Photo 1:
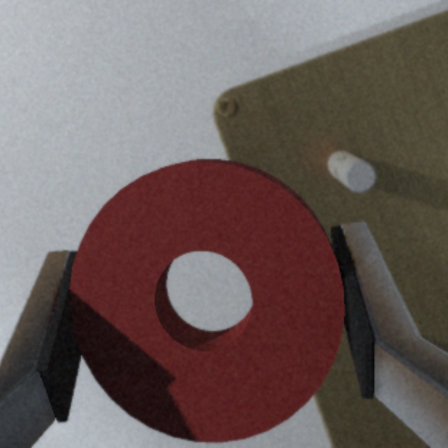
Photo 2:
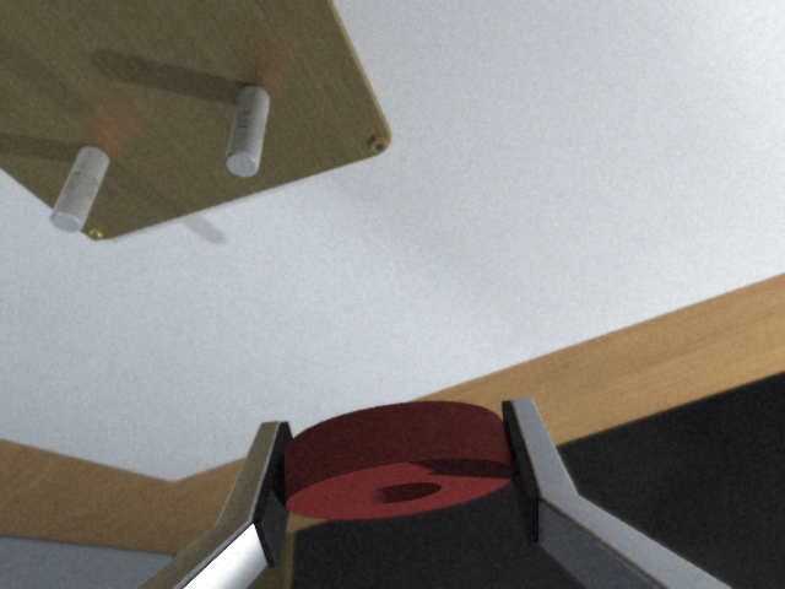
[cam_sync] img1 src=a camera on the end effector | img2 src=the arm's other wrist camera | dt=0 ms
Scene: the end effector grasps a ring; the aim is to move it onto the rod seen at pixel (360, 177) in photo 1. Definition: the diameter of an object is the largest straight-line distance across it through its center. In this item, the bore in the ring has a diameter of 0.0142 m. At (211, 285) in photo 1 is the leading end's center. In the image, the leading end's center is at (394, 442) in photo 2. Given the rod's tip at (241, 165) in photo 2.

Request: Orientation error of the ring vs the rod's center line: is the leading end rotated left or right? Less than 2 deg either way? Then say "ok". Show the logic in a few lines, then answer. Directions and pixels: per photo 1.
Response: Leading end at (211, 285)
10 mm back along its center line: (201, 302)
If it were straight, that would be at (209, 306)
The difference has a component of 7.2 px left
At about 7.03 px/mm, that's 7.2 / 7.03 = 1.0 mm
Its rear end leans asin(1.0 / 10) = 6° that way, so its leading end points right
So: Right
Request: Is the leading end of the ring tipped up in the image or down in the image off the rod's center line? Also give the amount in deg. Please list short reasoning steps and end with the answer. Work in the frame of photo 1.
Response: Leading end at (211, 285)
10 mm back along its center line: (201, 302)
If it were straight, that would be at (209, 306)
The difference has a component of 3.8 px up in the image
At about 7.0 px/mm, that's 3.8 / 7.0 = 0.5 mm
Its rear end leans asin(0.5 / 10) = 3° that way, so its leading end points down in the image
So: Down, 3 deg
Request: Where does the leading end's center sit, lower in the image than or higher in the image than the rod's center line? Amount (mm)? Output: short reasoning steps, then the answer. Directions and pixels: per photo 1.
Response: Leading end at (211, 285), rod at (360, 177)
Gap along the axis ≈ 83.8 mm
Pushed straight on, it lands at (219, 197)
Its miss has a component of 21.3 px down in the image
Scale that way ≈ 3.46 px/mm
Offset = 21.3 / 3.46 = 6.2 mm
So: Lower, 6.2 mm
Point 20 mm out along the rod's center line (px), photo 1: (377, 187)
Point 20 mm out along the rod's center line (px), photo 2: (231, 217)
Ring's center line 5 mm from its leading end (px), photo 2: (398, 469)
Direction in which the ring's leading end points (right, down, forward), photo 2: [-0.13, -0.84, 0.53]
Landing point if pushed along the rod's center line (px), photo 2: (384, 144)
